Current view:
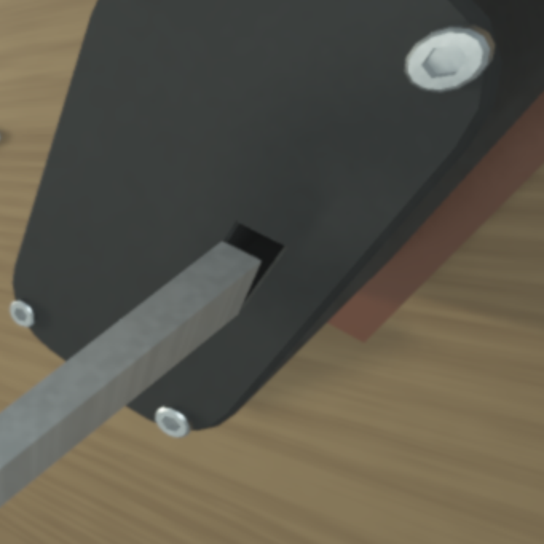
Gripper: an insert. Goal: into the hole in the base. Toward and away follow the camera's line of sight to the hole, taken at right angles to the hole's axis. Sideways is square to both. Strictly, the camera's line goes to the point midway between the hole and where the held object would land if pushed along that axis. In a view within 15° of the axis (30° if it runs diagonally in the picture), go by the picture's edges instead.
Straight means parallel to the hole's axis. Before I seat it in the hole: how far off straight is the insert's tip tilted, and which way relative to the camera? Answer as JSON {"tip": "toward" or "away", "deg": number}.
{"tip": "toward", "deg": 15}

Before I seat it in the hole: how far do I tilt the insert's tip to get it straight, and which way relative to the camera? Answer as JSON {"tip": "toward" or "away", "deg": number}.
{"tip": "away", "deg": 15}

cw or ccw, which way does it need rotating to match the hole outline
cw

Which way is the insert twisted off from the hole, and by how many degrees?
Counterclockwise, 5°

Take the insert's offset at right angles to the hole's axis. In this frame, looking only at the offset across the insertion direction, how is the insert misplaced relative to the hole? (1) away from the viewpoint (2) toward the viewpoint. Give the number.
2

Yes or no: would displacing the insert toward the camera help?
No

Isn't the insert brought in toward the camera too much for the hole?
Yes
